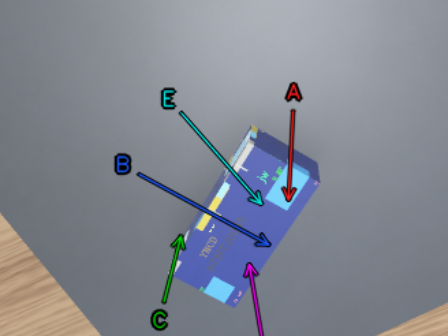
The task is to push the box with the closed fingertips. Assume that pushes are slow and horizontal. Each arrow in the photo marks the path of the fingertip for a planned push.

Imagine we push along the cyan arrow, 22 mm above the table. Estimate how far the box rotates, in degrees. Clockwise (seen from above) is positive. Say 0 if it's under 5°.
33
